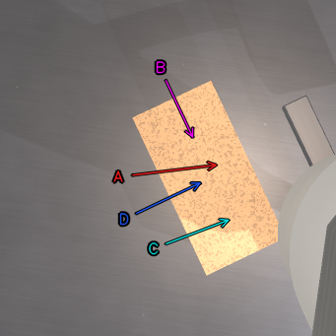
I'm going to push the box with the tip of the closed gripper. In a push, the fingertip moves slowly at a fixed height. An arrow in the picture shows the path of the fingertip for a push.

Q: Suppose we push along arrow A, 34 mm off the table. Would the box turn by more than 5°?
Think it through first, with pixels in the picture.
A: The push goes from (132, 175) to (215, 165).
In the picture, it goes mostly right.
The center of mass is at (213, 177).
The push's line passes above the center of mass.
Pushing right, above the center of mass, turns it clockwise.
Answer: Yes.
